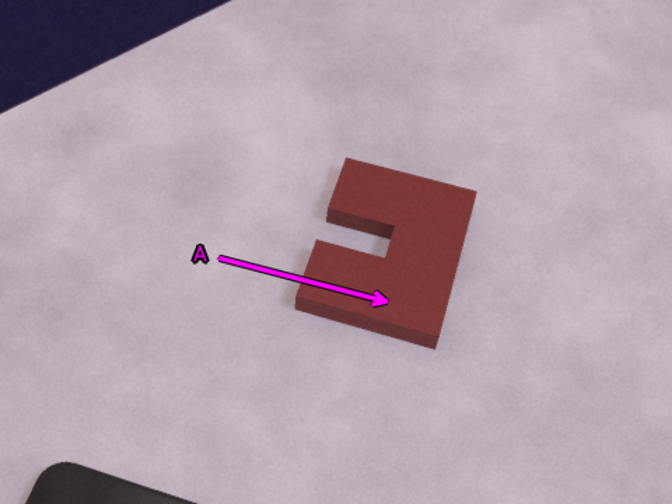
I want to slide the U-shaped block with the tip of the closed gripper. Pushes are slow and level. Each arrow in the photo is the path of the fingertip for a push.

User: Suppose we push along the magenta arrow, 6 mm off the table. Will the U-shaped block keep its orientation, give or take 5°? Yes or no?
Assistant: No

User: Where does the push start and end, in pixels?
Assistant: From (220, 258) to (385, 301)
